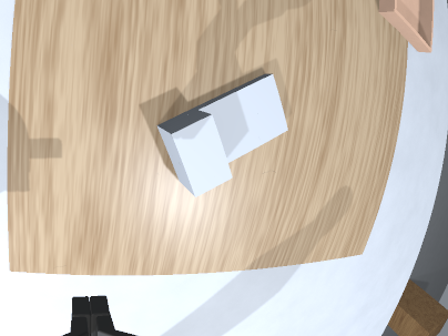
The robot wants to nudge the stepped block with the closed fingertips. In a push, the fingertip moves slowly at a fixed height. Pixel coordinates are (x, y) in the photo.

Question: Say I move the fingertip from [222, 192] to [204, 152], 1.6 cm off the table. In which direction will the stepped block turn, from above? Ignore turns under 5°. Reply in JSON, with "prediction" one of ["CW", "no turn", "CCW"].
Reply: {"prediction": "CW"}
